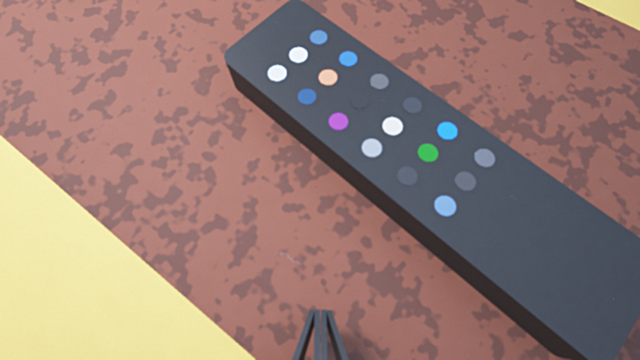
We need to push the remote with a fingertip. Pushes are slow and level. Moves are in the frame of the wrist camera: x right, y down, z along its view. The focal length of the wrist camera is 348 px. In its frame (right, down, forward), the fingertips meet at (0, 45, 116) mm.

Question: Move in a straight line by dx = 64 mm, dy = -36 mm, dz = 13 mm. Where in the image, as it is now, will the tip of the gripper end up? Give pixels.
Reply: (493, 205)

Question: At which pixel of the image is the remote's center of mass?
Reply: (412, 156)

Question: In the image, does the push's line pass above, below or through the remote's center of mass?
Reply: Below it

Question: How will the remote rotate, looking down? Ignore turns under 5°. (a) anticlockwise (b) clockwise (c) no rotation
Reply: a

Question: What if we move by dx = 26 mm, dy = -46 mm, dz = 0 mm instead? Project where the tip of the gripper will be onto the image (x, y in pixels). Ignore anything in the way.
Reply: (399, 179)

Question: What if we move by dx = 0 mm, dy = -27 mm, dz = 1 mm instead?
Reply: (320, 235)

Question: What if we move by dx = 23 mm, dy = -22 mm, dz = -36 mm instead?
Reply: (421, 283)
